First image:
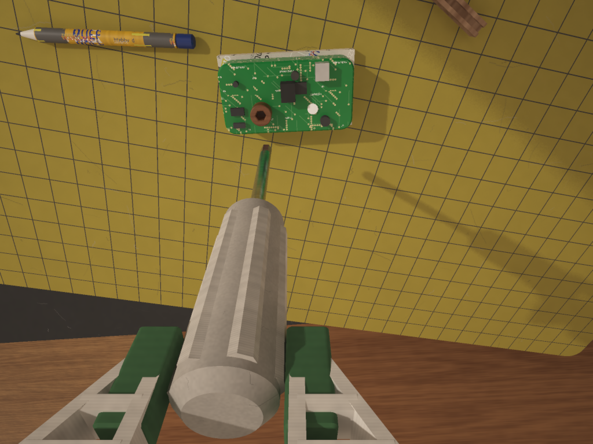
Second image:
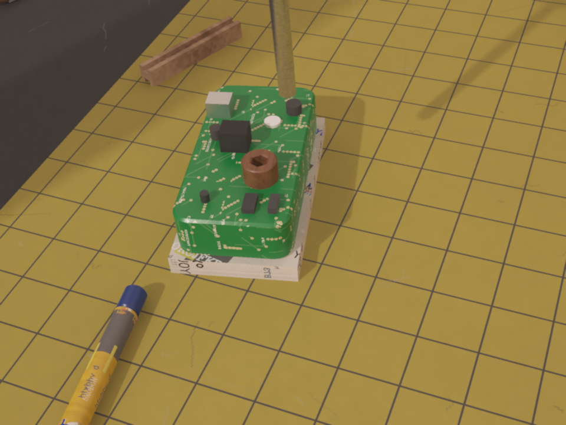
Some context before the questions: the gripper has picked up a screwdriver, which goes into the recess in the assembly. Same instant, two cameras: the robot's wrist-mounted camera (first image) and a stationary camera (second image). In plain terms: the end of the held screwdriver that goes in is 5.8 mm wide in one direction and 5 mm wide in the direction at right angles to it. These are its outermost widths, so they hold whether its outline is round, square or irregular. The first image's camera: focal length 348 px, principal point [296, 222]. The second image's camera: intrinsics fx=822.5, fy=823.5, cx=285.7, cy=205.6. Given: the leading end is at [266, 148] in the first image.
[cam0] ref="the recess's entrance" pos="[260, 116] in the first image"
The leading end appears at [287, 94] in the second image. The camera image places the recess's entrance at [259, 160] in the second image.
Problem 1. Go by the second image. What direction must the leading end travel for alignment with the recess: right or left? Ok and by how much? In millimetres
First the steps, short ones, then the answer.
Leading end at [287, 94], recess at [259, 160]
Gap along the axis ≈ 25.2 mm
Pushed straight in, it lands at [292, 153]
Its miss has a component of 33.8 px right
Scale that way ≈ 2.9 px/mm
Offset = 33.8 / 2.9 = 11.7 mm
Answer: Left, 11.7 mm
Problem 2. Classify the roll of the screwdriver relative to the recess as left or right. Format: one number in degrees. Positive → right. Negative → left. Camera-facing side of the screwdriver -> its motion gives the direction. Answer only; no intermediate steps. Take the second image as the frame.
-3
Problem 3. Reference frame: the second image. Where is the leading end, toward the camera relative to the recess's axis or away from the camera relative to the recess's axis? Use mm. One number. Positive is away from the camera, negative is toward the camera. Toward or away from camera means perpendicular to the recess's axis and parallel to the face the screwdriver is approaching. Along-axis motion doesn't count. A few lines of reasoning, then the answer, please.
The second image: leading end at [287, 94], recess at [259, 160]
The first image: leading end at [266, 148], recess at [260, 116]
Let g be the gap along the axis, d the offset away from the second image's camera, and s the offset to the right in the second image
s ≈ 11.6 mm
In the second image it looks 20.1 mm out along the axis: 0.77 g + 0.64 d - 0.02 s = 20.1
In the first image it looks 7.9 mm across the axis (right is positive): 0.82 d + 0.57 s = 7.9
Solving: g = 25.1 mm, d = 1.6 mm
Answer: 1.6
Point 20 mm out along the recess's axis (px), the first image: [257, 126]
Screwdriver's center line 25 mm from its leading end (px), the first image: [263, 166]
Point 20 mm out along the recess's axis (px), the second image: [253, 113]
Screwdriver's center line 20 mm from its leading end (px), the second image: [282, 40]
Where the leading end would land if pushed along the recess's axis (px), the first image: [269, 134]
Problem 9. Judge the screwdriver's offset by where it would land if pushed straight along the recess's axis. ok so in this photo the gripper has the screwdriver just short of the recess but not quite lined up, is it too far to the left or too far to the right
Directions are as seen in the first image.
too far to the right
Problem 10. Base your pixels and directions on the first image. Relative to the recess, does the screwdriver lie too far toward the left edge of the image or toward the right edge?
It lies too far toward the right edge.
